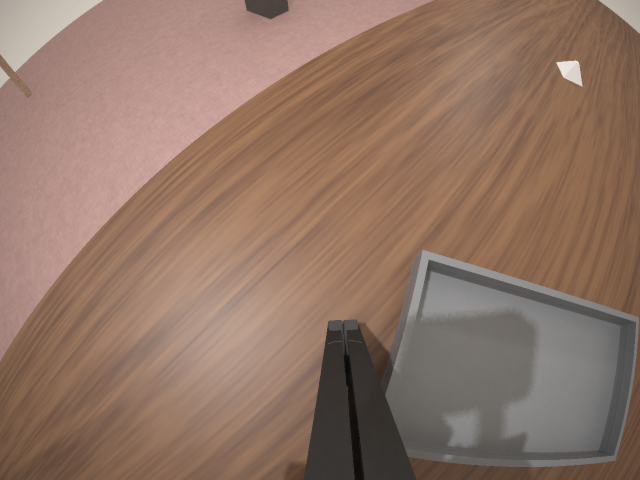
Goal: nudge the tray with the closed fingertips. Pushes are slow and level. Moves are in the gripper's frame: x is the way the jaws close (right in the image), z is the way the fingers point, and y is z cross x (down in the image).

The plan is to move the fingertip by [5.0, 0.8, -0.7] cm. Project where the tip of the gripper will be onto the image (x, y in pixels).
[442, 349]

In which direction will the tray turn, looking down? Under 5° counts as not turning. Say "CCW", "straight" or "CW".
straight
